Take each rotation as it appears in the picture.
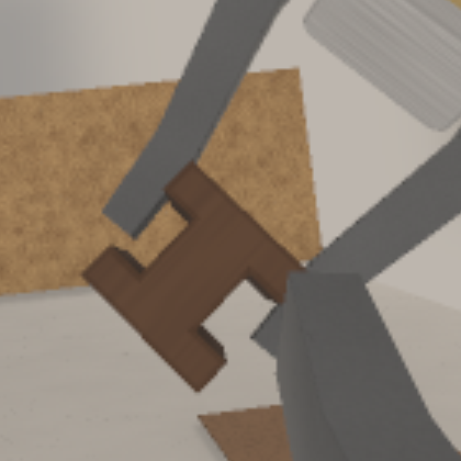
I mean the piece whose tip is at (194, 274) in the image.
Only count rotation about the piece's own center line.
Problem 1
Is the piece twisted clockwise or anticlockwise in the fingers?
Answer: Clockwise
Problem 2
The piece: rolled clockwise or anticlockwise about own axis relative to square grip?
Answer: Clockwise
